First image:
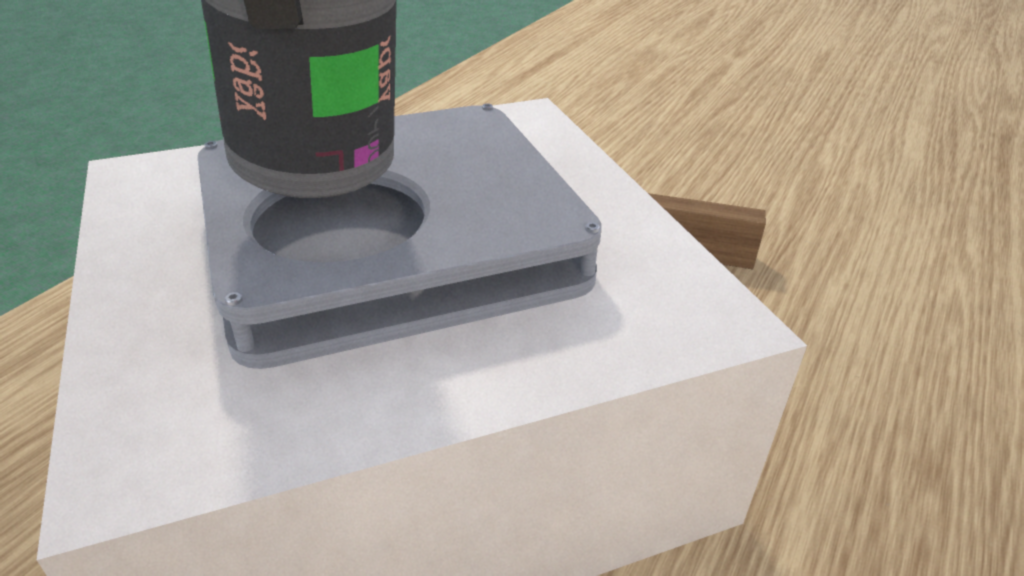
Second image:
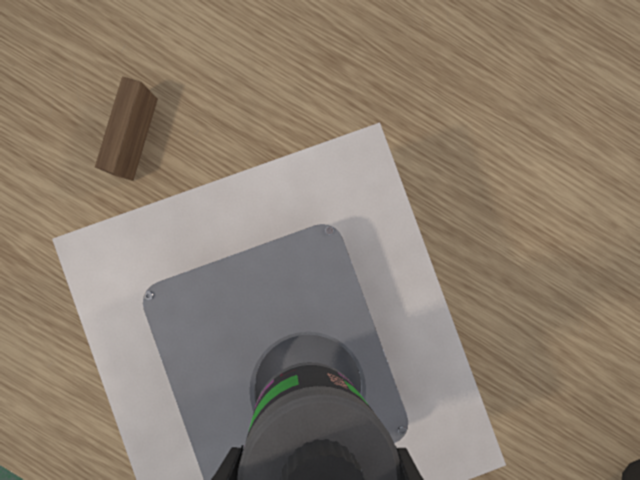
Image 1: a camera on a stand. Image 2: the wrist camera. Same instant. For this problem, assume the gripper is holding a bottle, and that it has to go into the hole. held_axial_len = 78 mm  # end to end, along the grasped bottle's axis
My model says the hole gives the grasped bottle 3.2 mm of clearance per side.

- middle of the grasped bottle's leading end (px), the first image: (312, 154)
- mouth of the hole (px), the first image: (338, 209)
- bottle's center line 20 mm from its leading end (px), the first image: (308, 98)
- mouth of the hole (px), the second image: (307, 390)
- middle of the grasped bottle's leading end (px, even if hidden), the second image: (308, 417)
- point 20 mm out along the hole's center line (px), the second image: (307, 404)
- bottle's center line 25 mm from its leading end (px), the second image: (312, 435)
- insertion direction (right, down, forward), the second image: [-0.02, 0.03, 1.00]
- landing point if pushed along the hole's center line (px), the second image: (309, 401)
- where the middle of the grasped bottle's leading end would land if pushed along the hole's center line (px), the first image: (321, 210)
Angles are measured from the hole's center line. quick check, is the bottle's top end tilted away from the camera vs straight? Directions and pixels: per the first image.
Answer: no
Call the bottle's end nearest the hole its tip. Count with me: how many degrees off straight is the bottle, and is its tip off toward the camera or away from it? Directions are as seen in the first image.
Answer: 5.7 degrees, away from the camera.
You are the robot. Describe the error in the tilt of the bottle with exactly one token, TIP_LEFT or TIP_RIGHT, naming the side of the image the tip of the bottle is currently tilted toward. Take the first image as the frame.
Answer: TIP_LEFT
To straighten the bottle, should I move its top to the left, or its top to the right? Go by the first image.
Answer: Top to the left
